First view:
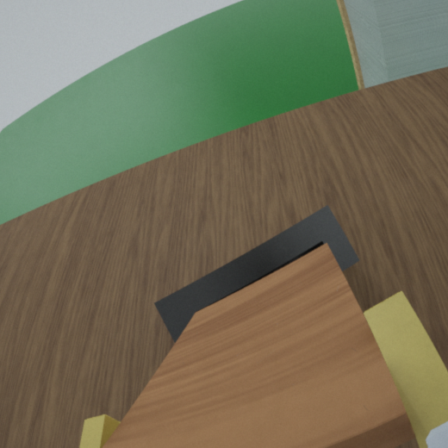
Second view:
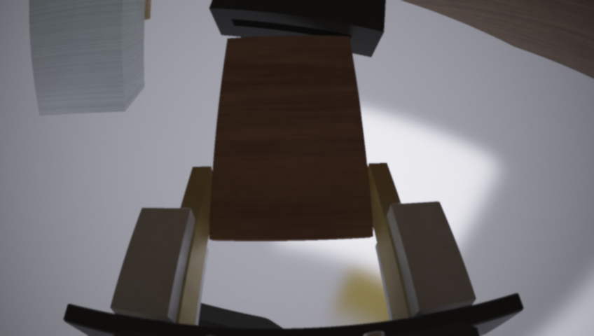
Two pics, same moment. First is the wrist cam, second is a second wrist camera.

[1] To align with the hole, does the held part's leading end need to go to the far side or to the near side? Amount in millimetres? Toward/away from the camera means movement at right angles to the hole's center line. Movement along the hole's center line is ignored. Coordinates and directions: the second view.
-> Far side, 0.2 mm
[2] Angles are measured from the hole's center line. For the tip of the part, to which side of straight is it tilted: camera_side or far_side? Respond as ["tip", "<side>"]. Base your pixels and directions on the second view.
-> ["tip", "far_side"]
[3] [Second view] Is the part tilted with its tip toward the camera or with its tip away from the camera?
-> It's tilted 15° with its tip away from the camera.
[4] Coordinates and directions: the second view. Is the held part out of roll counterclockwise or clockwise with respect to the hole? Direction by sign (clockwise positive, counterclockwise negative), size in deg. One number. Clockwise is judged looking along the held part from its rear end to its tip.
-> 0
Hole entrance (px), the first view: (262, 285)
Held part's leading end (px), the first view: (262, 286)
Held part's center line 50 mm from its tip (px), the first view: (247, 350)
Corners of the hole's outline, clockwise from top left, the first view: (194, 312), (322, 240), (330, 254), (201, 326)
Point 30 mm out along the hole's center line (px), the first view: (261, 288)
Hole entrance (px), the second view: (290, 28)
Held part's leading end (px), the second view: (288, 39)
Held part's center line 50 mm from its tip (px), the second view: (289, 128)
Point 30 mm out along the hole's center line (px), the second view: (278, 81)
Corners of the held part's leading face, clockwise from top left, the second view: (227, 37), (349, 36), (347, 43), (229, 45)
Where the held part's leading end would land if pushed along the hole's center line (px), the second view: (290, 28)
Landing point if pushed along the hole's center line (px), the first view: (262, 285)
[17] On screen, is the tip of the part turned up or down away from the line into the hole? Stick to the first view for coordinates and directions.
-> up
